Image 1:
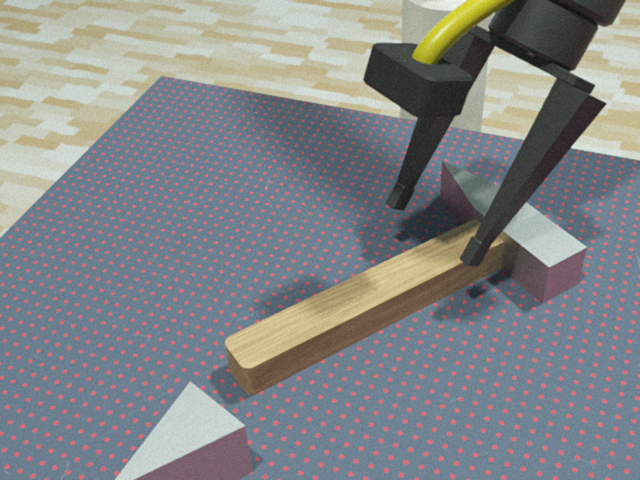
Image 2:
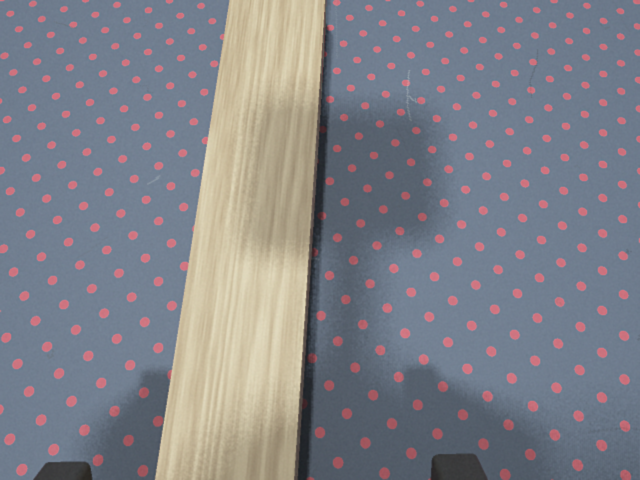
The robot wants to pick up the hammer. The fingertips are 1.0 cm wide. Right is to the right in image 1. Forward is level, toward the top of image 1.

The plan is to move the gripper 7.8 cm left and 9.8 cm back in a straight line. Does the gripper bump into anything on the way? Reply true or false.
false
